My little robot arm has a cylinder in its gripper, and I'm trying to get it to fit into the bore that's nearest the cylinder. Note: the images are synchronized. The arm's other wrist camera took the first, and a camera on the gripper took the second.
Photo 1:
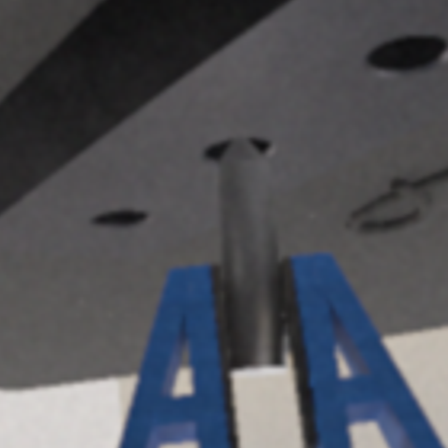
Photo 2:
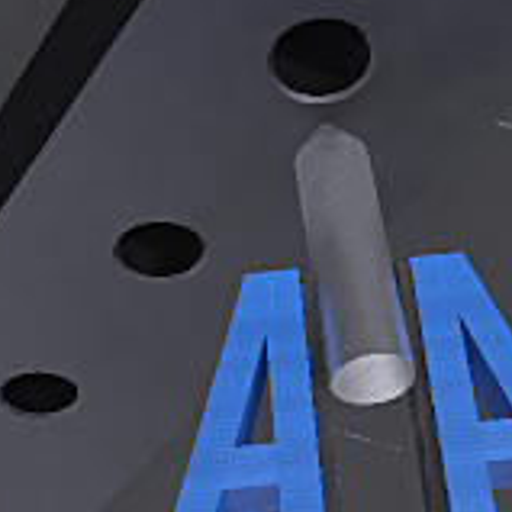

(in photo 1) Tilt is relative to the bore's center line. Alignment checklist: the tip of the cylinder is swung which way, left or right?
right

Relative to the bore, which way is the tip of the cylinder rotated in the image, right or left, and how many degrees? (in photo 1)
Right, 2 degrees

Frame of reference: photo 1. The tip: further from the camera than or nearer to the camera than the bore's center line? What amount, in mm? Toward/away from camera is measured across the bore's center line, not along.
nearer, 8 mm

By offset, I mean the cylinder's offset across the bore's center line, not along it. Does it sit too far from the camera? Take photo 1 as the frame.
No.

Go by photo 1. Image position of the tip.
(239, 138)

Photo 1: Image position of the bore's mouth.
(237, 152)

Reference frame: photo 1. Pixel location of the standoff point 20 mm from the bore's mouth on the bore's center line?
(254, 298)

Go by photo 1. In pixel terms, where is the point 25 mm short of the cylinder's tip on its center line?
(256, 336)

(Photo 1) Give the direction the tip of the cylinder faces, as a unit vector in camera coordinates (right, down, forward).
[-0.07, -0.97, 0.25]

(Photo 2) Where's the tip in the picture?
(325, 130)

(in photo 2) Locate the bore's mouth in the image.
(321, 62)

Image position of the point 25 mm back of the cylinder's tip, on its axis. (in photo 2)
(365, 337)

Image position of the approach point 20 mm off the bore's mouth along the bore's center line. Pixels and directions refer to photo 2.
(345, 223)

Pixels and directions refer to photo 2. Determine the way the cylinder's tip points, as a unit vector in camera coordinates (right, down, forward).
[-0.13, -0.76, 0.64]

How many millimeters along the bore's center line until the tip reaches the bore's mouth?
1 mm

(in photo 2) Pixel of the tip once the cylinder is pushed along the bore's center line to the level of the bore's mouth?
(324, 122)

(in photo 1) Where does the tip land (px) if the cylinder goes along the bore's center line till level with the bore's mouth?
(239, 130)
